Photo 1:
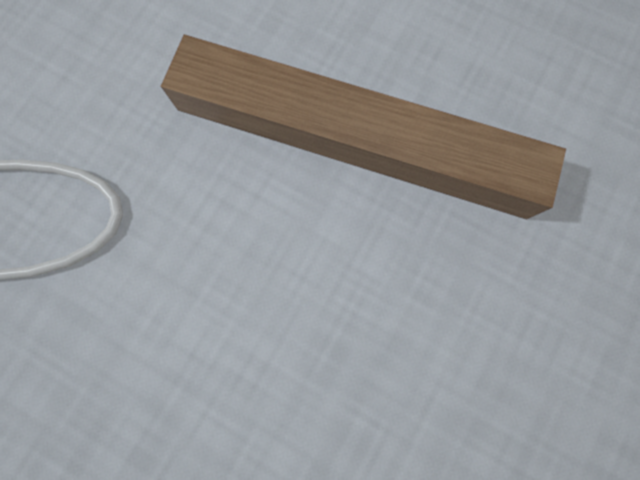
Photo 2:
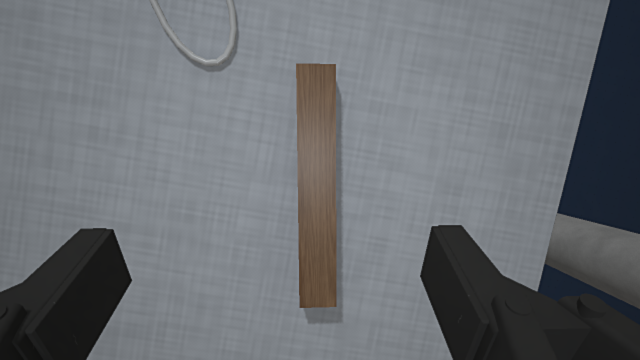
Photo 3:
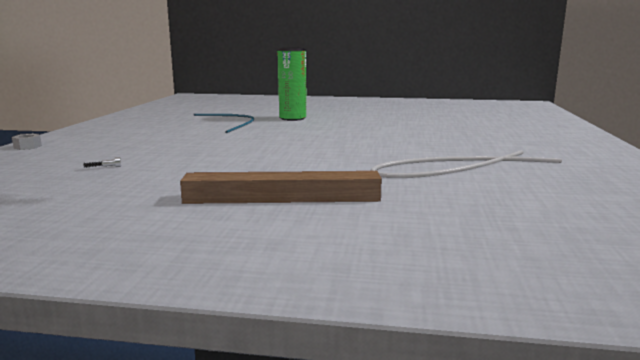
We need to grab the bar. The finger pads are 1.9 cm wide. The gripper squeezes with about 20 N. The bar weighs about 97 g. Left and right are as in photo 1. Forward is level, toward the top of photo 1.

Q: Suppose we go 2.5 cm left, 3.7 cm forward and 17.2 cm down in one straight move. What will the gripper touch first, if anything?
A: Nothing
